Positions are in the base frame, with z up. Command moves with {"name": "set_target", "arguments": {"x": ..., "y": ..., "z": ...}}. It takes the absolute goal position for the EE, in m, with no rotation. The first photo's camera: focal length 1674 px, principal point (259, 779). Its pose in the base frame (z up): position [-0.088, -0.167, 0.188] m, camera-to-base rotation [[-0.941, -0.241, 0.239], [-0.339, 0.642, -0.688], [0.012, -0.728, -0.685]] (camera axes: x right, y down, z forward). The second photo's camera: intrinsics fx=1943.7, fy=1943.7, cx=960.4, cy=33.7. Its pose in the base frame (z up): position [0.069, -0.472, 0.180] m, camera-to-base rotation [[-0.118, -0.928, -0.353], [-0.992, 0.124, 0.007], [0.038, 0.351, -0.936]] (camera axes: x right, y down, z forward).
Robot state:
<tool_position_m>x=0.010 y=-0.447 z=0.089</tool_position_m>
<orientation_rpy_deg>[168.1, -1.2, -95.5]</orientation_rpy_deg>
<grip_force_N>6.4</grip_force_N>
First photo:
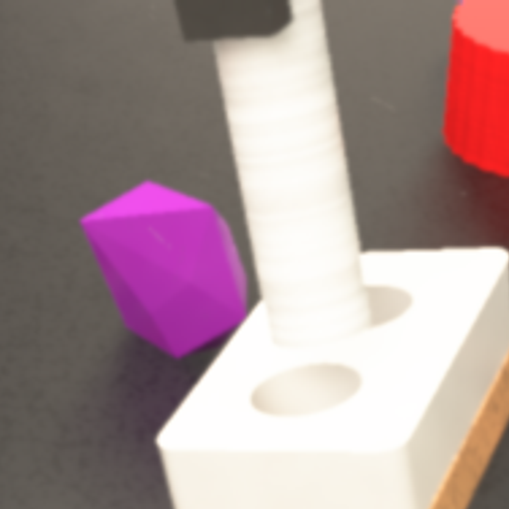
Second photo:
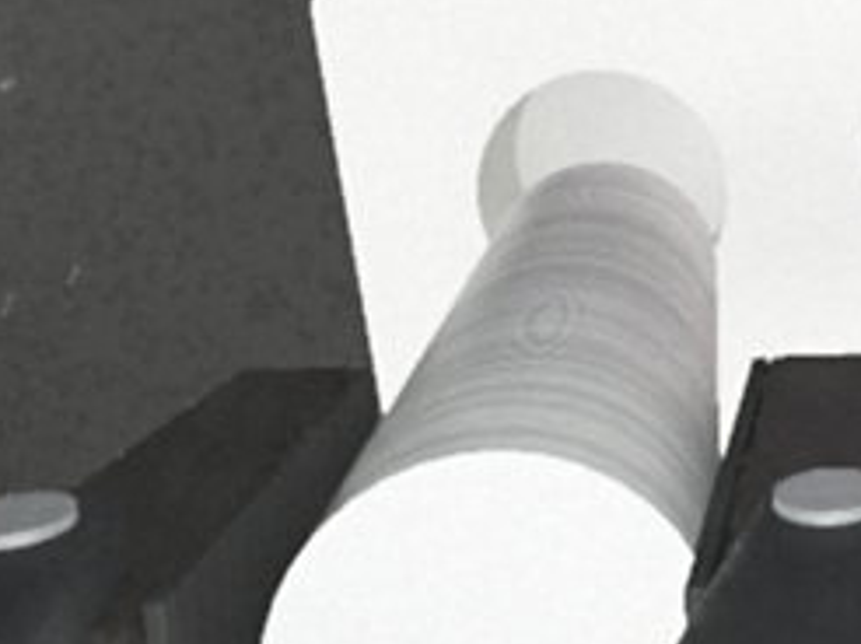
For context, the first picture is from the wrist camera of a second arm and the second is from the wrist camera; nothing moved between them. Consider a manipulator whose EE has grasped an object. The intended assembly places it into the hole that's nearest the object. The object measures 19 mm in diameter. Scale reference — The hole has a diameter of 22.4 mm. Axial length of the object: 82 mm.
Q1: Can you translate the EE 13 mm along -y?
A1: {"name": "set_target", "arguments": {"x": 0.010, "y": -0.460, "z": 0.089}}
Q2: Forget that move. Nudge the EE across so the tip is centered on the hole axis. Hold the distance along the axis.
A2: {"name": "set_target", "arguments": {"x": 0.014, "y": -0.446, "z": 0.088}}
